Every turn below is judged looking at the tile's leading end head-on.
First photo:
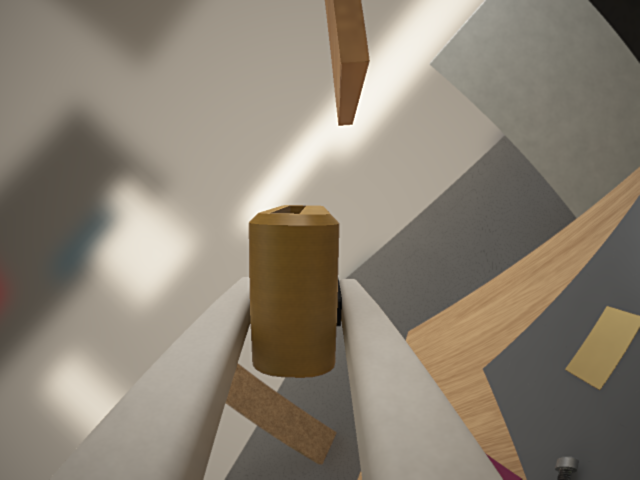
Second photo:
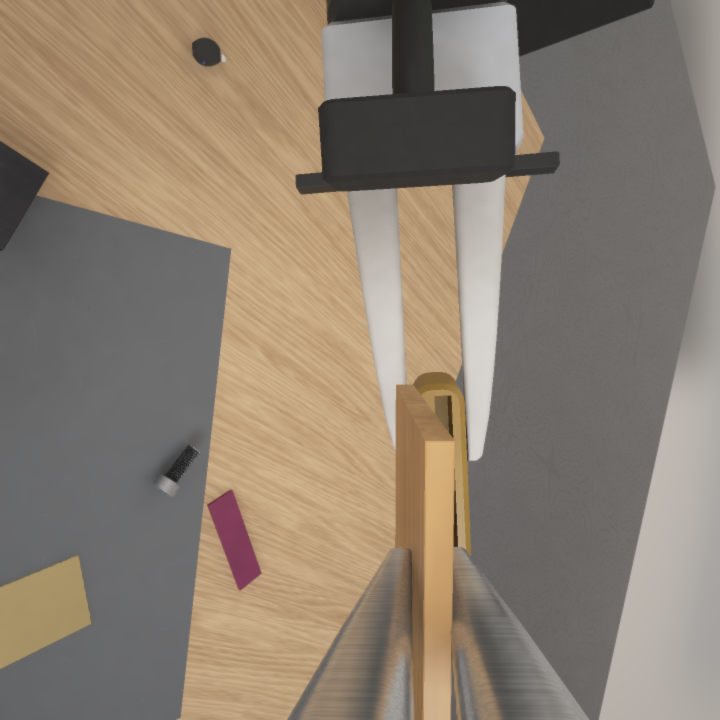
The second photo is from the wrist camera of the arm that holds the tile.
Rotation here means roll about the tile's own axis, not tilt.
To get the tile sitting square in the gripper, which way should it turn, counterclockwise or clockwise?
clockwise
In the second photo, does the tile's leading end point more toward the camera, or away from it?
away
